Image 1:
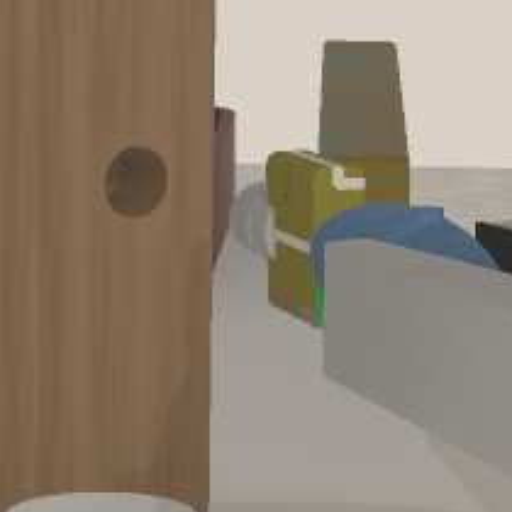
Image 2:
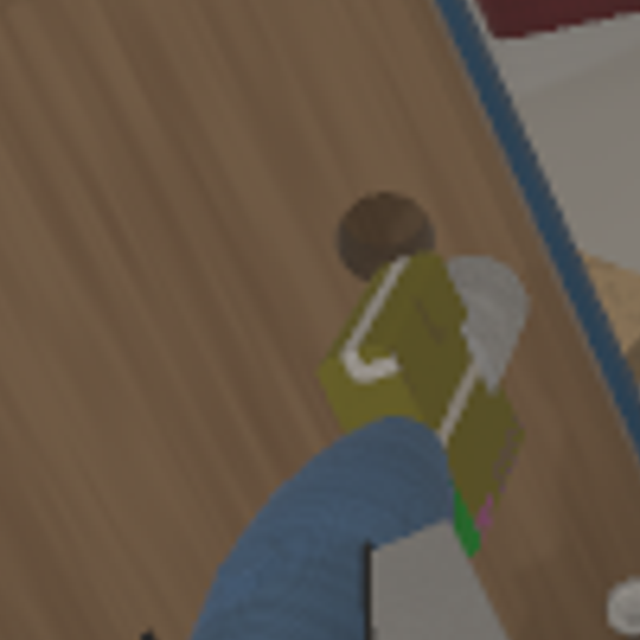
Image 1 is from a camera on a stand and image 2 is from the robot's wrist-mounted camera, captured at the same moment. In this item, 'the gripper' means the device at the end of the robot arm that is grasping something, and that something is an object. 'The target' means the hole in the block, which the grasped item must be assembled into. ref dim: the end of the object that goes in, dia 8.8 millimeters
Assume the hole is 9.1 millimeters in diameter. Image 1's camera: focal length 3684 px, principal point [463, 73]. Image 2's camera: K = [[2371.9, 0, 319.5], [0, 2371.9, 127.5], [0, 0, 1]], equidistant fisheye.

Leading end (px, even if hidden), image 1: [263, 217]
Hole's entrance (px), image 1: [136, 182]
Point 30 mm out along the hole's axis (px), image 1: [271, 217]
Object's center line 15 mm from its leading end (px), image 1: [303, 233]
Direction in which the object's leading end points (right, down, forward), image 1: [-0.36, -0.09, 0.93]
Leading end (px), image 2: [477, 300]
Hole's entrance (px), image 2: [385, 240]
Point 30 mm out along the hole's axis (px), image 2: [393, 366]
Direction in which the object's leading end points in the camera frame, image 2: [0.26, -0.36, 0.90]
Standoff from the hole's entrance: 18 mm
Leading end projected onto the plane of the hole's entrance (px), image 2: [466, 231]
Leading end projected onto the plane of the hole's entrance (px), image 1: [185, 196]
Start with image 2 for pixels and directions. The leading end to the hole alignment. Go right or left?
Left
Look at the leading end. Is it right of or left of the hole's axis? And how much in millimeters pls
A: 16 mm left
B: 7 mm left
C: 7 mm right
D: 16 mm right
C
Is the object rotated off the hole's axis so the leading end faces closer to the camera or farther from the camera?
Closer
